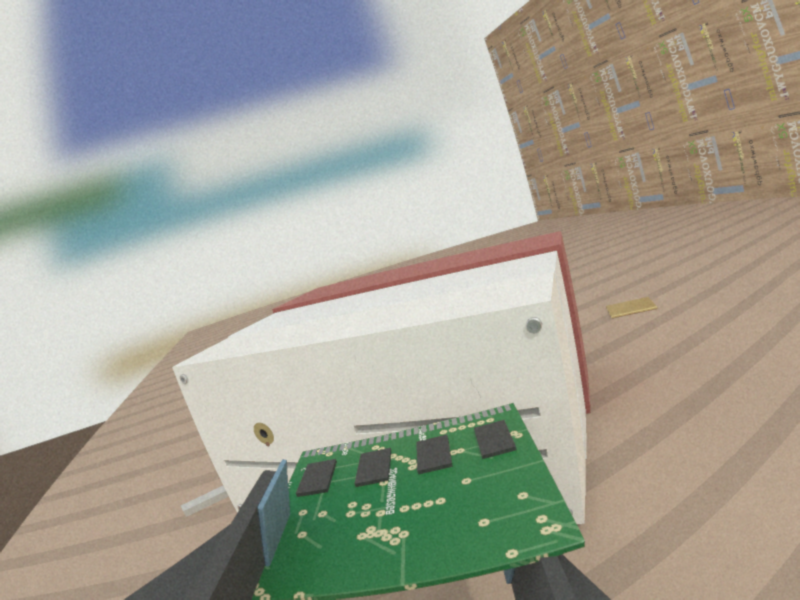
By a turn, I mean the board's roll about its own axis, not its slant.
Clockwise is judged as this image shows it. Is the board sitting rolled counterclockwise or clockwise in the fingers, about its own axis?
Counterclockwise
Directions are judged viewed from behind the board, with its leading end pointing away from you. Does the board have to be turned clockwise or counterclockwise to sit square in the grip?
Clockwise
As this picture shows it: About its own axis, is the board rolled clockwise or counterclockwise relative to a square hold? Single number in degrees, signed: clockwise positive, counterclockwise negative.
-18
